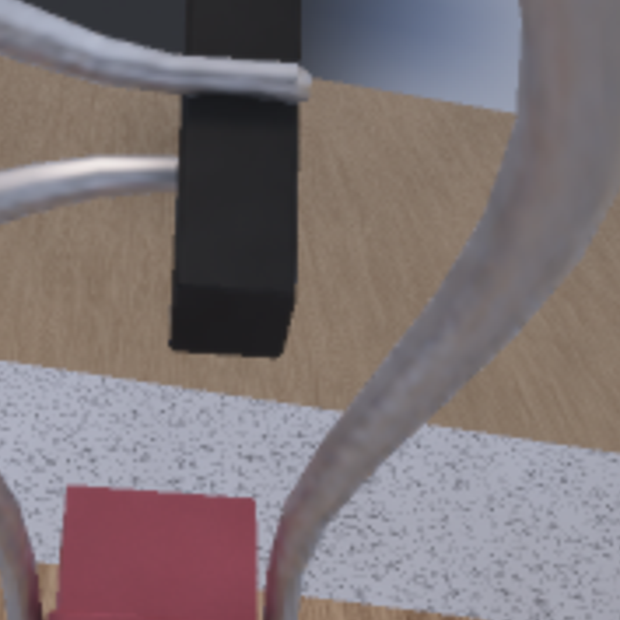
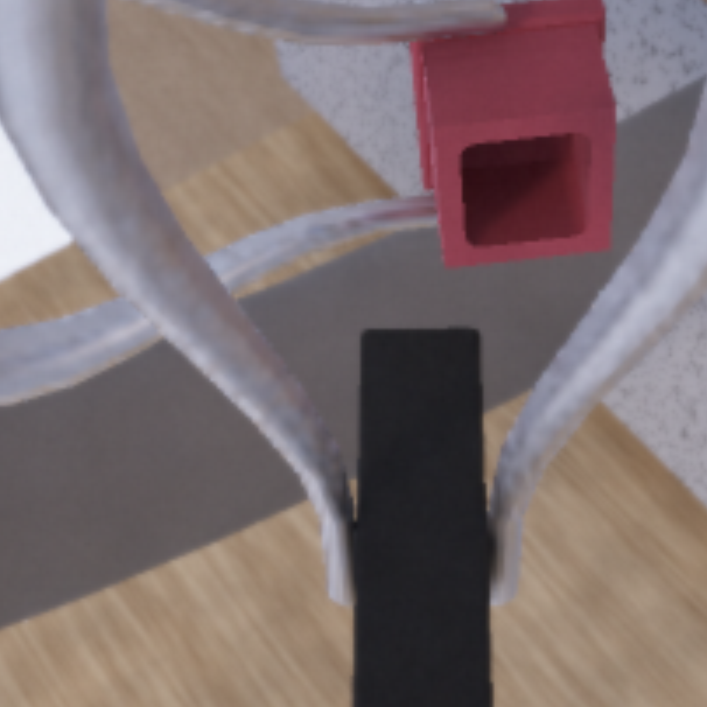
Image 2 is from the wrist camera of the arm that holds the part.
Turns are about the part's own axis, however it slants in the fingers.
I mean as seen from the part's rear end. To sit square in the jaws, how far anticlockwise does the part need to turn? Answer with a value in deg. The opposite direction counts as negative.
0
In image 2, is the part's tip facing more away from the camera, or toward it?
away
